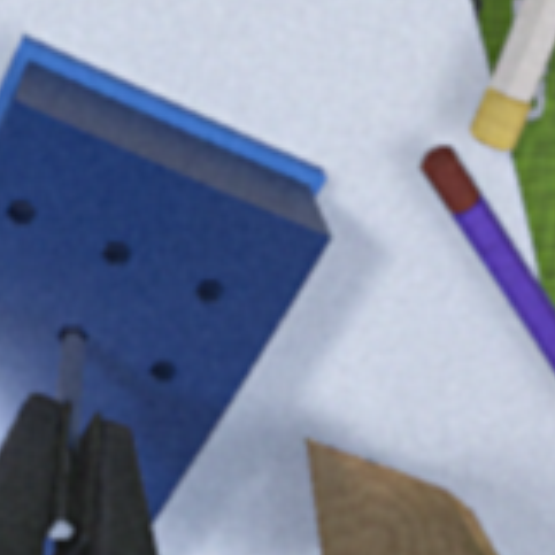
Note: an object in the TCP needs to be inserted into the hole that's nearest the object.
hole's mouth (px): [72, 336]
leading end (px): [73, 342]
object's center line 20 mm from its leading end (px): [67, 416]
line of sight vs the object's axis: 32.8 deg
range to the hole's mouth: 16.9 cm
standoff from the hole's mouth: 2.1 mm
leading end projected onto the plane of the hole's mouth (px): [73, 335]
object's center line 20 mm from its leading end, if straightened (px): [67, 414]

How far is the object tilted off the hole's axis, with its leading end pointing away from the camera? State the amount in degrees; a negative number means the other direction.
-0.7

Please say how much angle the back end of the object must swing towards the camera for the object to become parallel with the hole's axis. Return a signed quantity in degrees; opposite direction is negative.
0.7

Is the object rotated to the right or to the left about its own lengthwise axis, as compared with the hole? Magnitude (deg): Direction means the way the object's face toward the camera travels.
Hard to tell from this view: probably between 35.0 deg left and 6.0 deg right. A closer look or another angle would help.
